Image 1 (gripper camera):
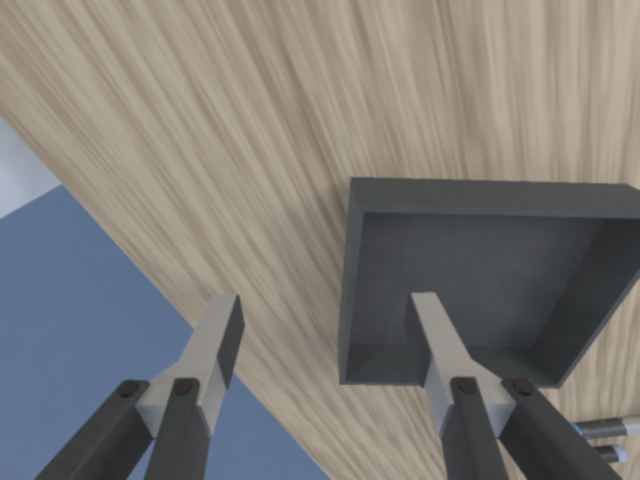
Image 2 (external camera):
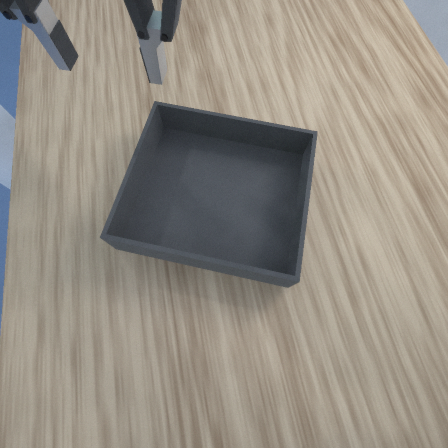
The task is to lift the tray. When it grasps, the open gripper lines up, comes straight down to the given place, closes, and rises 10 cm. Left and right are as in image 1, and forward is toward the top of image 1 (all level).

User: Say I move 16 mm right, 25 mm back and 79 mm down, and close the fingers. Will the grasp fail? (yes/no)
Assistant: no

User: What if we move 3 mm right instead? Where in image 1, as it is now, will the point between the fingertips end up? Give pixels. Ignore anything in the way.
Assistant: [332, 309]

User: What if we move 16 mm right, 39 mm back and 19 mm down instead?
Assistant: [354, 338]

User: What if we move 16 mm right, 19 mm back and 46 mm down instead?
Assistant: [351, 273]

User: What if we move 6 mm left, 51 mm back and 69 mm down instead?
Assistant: [314, 290]
